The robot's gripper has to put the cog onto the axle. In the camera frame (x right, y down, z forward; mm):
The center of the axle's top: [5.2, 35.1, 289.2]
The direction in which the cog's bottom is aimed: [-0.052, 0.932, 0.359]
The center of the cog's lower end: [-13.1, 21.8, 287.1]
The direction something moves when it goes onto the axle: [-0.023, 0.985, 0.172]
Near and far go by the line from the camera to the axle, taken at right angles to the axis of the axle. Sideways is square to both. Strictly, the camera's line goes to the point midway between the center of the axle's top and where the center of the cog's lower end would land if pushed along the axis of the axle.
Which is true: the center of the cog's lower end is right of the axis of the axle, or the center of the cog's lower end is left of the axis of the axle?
left
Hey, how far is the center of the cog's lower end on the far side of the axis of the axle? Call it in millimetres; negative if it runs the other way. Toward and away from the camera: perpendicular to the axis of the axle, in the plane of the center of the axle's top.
0.3
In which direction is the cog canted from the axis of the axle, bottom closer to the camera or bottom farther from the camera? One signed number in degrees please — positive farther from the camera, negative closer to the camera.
11
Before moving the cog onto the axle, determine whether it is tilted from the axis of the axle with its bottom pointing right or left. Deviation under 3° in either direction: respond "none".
none
